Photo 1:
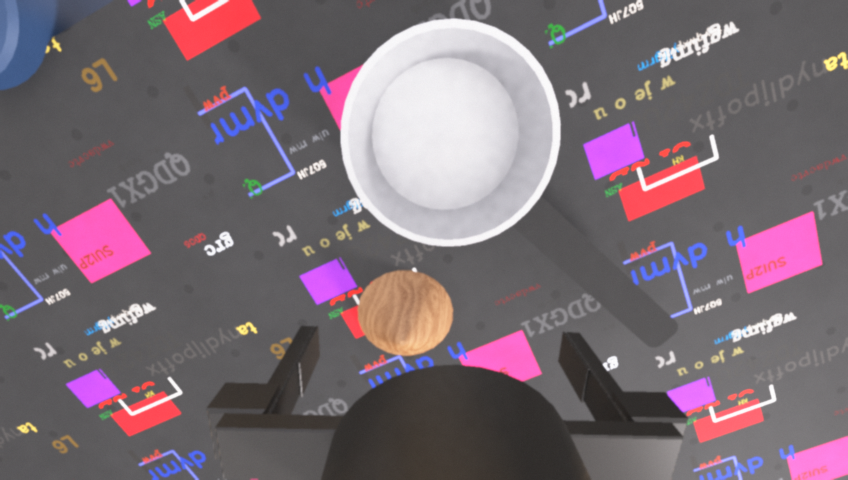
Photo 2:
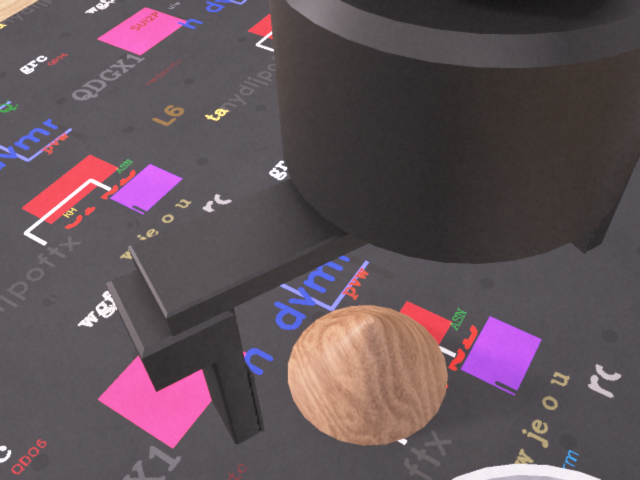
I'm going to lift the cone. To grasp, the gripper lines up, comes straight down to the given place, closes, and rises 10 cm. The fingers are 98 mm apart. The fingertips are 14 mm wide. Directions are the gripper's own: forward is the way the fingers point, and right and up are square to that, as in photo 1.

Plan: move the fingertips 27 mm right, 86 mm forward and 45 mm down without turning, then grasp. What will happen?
A finger hits the cone on the way in.

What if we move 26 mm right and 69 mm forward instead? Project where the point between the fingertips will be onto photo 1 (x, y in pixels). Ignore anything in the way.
[479, 278]

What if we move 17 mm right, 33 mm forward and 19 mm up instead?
[474, 270]

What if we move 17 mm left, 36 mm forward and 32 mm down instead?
[402, 357]

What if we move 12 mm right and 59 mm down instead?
[460, 457]
